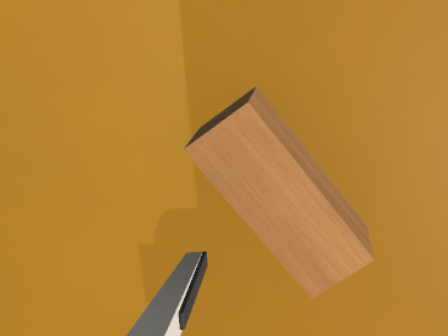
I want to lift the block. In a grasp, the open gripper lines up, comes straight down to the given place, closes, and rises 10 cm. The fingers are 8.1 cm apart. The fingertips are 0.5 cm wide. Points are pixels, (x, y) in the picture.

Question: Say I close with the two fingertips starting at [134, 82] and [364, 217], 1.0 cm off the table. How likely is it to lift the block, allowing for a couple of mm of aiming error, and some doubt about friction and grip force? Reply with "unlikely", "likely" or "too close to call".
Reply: unlikely
